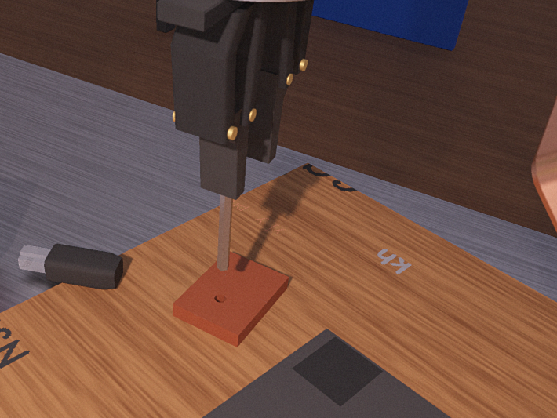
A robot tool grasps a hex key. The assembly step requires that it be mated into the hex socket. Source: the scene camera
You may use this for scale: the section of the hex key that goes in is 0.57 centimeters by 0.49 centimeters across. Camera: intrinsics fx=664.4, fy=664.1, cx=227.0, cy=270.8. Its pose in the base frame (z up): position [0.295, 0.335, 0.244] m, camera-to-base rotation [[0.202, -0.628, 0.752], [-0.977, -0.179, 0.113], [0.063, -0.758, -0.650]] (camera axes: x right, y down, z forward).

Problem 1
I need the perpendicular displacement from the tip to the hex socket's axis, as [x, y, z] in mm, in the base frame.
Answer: [3.9, 0.7, 0.0]
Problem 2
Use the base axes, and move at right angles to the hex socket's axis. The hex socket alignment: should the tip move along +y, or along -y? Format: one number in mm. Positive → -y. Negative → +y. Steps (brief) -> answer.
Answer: Move right ≈ -0.1 mm, along [0.16, -0.99, 0.00]
Move to the far side ≈ 4.0 mm, along [0.99, 0.16, 0.00]
y: -0.1 × -0.99 + 4.0 × 0.16 = 0.7 mm
=> -0.7
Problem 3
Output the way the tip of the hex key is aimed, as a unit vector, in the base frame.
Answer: [0.04, -0.01, -1.00]
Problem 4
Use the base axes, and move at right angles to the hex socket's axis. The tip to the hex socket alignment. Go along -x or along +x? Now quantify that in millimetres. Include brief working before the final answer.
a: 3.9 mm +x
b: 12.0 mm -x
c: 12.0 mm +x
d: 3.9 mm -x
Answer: Move right ≈ -0.1 mm, along [0.16, -0.99, 0.00]
Move to the far side ≈ 4.0 mm, along [0.99, 0.16, 0.00]
x: -0.1 × 0.16 + 4.0 × 0.99 = 3.9 mm
=> a
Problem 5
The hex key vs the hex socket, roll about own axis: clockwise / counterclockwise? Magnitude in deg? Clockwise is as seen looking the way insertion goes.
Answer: Can't tell exactly from this view: somewhere between 2° counterclockwise and 32° counterclockwise. A closer look or another angle would help.
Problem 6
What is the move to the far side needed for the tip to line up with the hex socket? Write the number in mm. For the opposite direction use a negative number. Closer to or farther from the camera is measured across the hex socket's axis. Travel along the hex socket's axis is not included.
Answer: 4.0
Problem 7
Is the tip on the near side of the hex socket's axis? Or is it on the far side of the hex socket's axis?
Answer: Near side
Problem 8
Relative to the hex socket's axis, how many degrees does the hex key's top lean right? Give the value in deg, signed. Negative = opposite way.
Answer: -1
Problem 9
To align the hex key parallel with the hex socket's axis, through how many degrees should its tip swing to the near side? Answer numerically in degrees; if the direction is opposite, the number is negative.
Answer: 2
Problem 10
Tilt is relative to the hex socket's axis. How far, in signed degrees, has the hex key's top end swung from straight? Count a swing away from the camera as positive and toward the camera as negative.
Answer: -2°
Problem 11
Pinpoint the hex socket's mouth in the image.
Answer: [220, 298]
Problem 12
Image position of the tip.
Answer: [222, 267]
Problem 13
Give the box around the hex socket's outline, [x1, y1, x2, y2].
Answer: [214, 294, 226, 302]
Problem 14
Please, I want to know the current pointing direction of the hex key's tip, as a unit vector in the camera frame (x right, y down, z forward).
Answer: [-0.04, 0.74, 0.67]
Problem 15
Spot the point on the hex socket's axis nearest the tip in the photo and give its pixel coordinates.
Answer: [223, 261]
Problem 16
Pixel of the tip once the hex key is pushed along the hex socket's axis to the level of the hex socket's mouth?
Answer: [220, 303]
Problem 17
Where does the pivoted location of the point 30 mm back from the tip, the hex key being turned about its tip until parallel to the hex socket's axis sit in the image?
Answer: [227, 214]
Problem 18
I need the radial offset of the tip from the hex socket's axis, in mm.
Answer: 4.0 mm
